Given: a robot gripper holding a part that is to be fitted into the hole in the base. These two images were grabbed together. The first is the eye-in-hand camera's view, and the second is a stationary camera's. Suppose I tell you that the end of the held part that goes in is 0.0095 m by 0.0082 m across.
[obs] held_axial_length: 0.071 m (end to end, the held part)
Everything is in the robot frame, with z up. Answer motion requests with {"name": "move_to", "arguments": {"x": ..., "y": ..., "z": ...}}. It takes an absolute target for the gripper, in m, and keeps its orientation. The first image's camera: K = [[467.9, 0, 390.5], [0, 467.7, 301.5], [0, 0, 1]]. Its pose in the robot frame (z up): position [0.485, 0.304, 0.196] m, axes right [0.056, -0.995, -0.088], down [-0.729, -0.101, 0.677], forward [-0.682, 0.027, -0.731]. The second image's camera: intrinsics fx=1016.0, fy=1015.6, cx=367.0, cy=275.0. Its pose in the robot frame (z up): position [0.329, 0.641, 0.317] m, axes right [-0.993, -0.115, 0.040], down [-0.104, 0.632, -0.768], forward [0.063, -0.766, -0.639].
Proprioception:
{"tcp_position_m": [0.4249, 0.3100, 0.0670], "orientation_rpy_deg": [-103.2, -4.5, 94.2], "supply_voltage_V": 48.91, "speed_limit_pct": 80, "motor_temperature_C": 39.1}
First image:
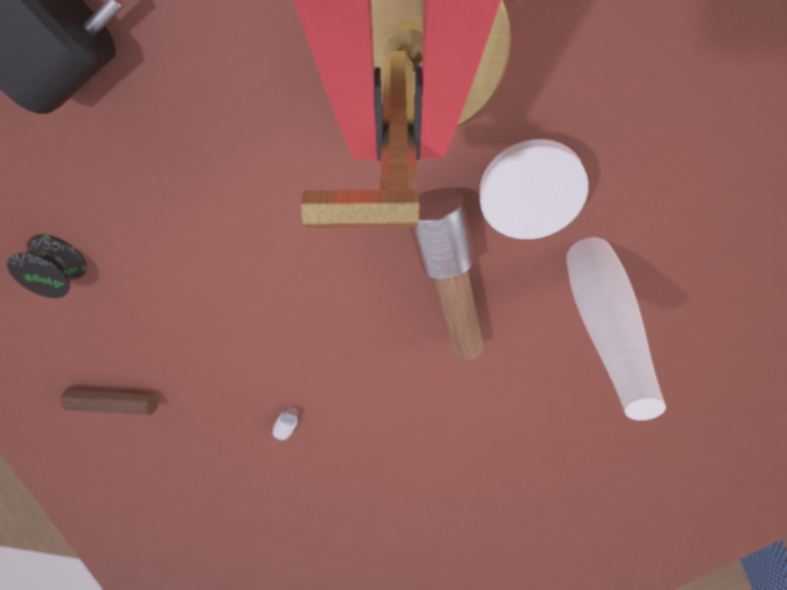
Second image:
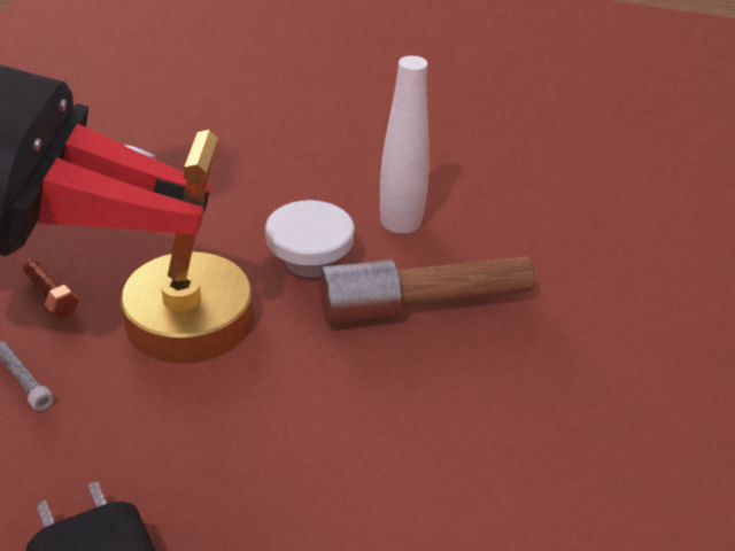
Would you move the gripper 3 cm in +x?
{"name": "move_to", "arguments": {"x": 0.4549, "y": 0.3100, "z": 0.0670}}
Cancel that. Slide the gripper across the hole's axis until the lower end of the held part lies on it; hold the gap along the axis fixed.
{"name": "move_to", "arguments": {"x": 0.4249, "y": 0.3070, "z": 0.0670}}
